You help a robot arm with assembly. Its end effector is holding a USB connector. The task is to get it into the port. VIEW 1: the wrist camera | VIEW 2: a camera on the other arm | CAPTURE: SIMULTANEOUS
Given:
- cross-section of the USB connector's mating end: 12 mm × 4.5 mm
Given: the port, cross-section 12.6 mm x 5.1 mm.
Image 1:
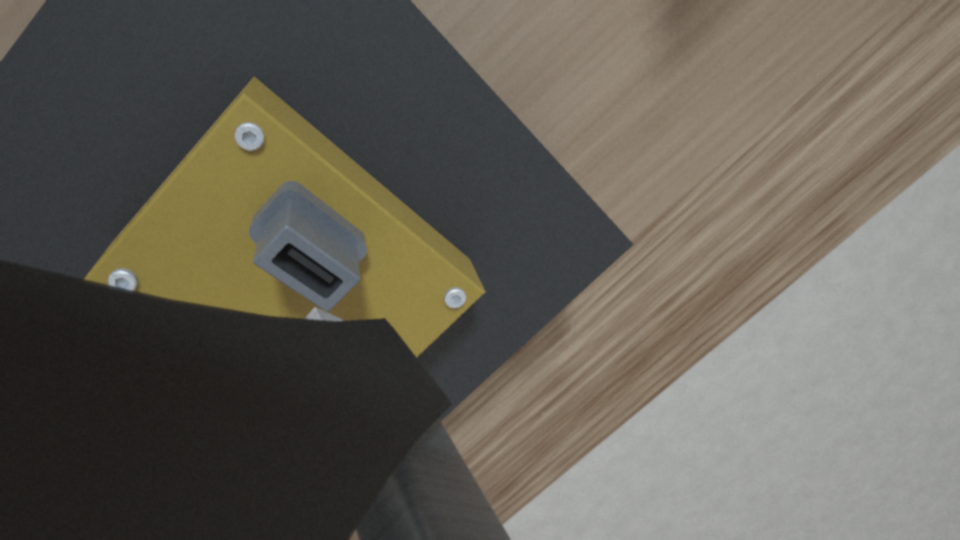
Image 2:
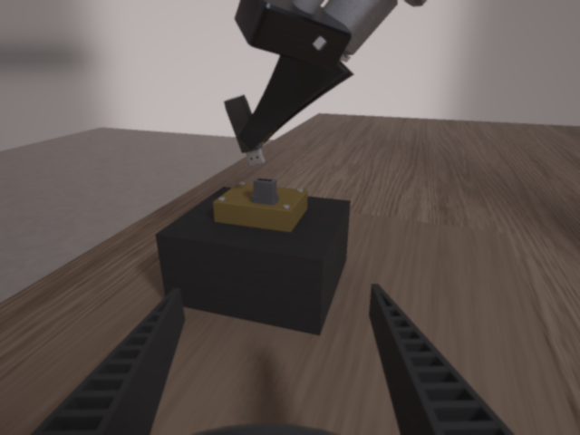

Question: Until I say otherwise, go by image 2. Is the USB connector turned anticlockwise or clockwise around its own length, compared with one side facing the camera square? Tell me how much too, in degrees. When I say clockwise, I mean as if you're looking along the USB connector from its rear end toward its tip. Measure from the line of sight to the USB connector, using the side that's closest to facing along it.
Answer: Unclear from this view: somewhere between 32.0 deg clockwise and 0.0 deg. A closer look or another angle would help.
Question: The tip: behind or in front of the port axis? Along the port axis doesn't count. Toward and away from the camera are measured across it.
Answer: behind
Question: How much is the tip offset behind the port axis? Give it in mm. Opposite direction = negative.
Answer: 2.4
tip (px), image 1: (333, 328)
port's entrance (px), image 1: (308, 271)
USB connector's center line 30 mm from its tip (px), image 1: (402, 467)
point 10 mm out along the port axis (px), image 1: (306, 299)
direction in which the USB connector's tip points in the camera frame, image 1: [-0.48, -0.54, 0.69]
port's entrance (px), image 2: (264, 180)
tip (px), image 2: (257, 163)
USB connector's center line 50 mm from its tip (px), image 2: (235, 102)
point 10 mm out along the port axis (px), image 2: (264, 168)
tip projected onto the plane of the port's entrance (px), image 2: (258, 179)
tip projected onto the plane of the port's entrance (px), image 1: (332, 290)
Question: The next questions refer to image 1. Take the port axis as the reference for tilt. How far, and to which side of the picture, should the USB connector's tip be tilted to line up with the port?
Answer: 16.5° to the right
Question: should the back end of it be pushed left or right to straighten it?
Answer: left
